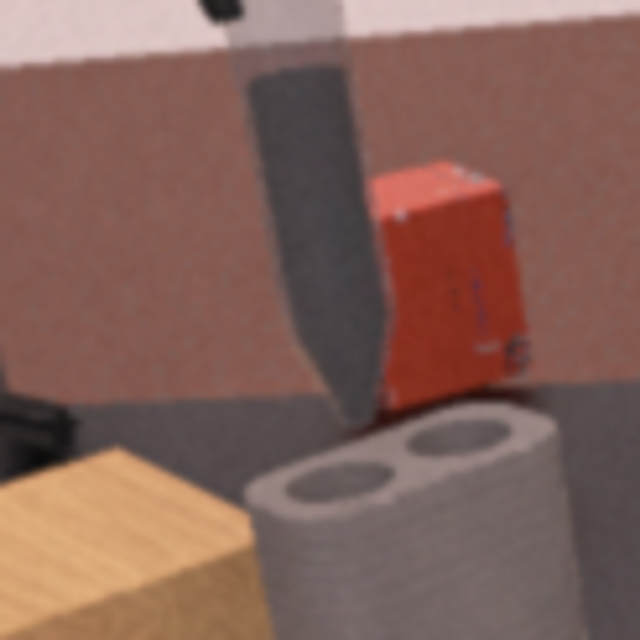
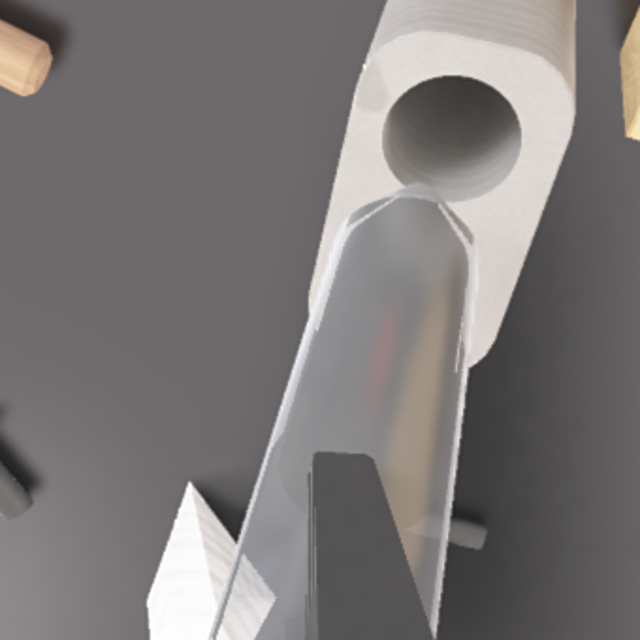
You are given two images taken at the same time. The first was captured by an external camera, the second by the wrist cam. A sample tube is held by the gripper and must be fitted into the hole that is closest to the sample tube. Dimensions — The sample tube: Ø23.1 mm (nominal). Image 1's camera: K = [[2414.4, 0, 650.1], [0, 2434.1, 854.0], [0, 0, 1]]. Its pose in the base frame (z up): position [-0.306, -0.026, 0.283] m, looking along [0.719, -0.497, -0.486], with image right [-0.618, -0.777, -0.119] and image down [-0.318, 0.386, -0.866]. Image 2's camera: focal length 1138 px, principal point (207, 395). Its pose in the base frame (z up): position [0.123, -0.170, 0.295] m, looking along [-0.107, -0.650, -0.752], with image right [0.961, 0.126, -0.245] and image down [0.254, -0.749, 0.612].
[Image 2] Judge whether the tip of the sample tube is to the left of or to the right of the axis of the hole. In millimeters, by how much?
Left, 3 mm
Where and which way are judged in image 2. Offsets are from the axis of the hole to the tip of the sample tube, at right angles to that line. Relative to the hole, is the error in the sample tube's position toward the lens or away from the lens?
Away from the lens
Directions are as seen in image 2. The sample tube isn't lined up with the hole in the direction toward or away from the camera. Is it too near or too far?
Too far
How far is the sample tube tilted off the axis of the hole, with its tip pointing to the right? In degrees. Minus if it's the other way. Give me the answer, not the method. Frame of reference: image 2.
0
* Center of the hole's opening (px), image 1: (339, 481)
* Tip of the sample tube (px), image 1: (359, 423)
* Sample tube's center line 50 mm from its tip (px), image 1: (315, 184)
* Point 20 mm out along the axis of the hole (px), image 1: (322, 391)
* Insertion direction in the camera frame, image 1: [0.12, 0.87, 0.49]
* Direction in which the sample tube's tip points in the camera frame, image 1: [0.12, 0.87, 0.49]
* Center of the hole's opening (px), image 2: (450, 140)
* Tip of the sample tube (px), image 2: (418, 198)
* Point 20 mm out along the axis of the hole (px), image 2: (440, 196)
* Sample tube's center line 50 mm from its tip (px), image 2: (379, 374)
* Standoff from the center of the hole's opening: 12 mm
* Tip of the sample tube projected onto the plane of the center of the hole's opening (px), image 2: (425, 166)
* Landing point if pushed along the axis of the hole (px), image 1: (369, 476)
